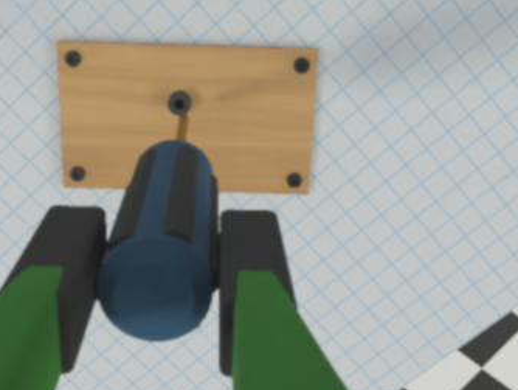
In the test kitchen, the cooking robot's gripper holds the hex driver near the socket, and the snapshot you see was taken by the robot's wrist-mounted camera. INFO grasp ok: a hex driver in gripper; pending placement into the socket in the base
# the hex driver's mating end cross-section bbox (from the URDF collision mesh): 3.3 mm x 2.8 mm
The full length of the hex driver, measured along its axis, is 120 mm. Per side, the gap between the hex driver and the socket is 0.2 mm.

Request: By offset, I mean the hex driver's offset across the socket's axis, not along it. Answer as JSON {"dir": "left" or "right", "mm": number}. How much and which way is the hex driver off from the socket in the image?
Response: {"dir": "right", "mm": 2.3}
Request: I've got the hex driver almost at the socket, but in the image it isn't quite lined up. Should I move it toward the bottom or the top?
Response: top
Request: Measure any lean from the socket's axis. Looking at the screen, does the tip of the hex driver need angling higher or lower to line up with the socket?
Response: Lower
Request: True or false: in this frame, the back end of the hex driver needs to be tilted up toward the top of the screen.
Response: True
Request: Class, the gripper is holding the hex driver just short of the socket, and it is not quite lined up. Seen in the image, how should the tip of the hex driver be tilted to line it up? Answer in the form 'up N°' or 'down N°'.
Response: down 3°
